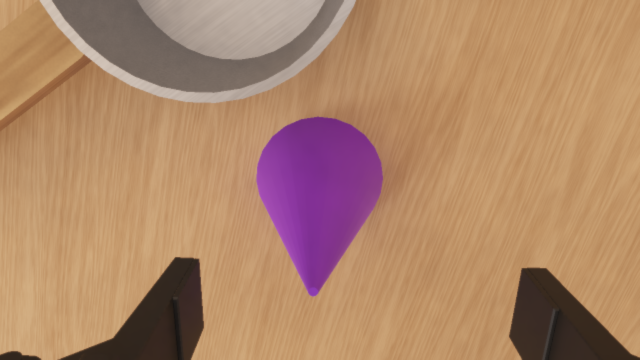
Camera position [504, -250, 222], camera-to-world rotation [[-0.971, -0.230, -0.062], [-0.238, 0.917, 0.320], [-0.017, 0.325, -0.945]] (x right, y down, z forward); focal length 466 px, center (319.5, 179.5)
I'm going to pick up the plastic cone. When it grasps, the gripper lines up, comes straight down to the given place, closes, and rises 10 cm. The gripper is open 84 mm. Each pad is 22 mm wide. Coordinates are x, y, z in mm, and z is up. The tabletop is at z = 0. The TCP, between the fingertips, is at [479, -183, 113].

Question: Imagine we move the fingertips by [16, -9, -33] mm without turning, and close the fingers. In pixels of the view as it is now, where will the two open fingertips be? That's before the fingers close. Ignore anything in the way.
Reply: [185, 203] and [442, 210]

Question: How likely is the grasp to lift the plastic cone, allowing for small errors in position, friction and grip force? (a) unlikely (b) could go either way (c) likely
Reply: a
